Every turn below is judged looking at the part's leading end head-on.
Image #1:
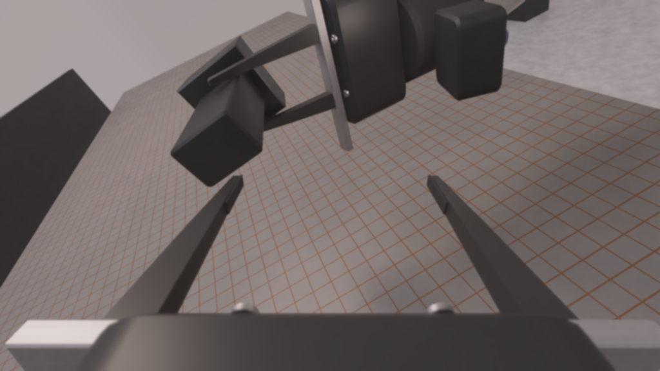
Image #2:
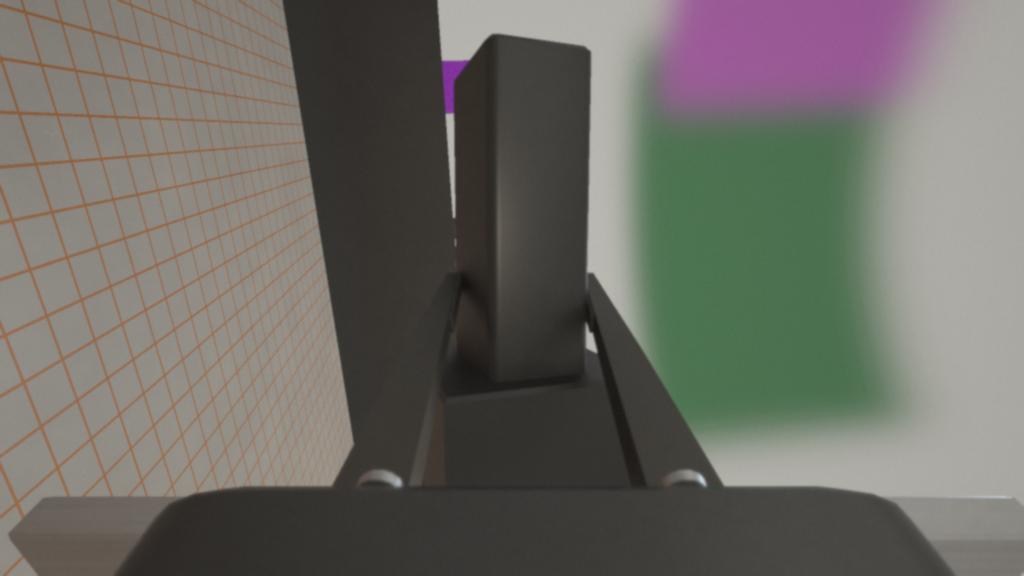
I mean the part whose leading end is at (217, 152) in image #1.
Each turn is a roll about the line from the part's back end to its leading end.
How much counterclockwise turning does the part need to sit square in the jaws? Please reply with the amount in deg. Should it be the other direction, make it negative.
-20
